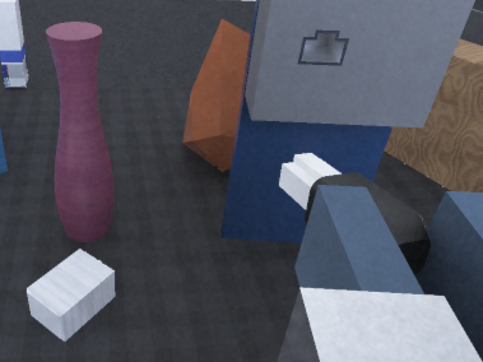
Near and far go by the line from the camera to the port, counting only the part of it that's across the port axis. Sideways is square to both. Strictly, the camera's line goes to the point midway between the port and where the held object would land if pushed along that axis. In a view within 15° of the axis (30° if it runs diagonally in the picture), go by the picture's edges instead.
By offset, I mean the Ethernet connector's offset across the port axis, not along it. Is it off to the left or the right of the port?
left
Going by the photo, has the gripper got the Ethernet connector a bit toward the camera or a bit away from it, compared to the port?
A bit away from the camera, 10 mm.
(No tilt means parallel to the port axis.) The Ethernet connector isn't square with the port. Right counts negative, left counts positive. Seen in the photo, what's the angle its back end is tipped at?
-20°
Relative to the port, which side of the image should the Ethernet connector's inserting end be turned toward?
Right
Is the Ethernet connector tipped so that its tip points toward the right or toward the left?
Its tip points toward the left.
